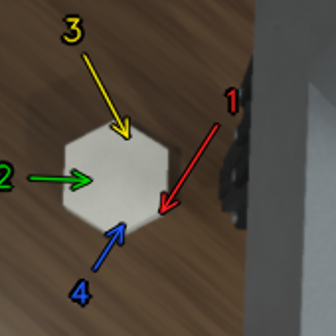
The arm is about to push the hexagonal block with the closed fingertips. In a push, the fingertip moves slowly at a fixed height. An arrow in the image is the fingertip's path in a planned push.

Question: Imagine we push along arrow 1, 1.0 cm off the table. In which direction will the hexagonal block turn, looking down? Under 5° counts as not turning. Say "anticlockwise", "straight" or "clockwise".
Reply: clockwise
